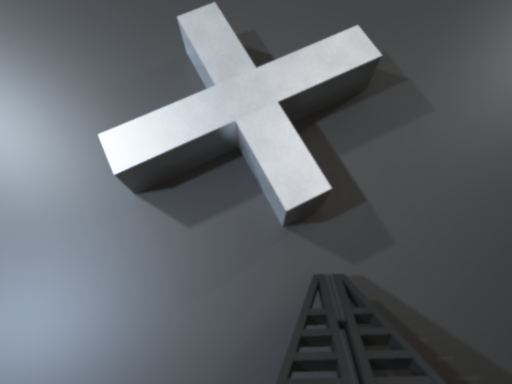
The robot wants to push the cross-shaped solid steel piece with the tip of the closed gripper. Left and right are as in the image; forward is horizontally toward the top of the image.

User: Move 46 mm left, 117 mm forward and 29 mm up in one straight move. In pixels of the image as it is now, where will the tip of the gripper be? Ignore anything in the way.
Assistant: (218, 4)

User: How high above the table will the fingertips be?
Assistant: 39 mm

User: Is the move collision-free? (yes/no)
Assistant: no
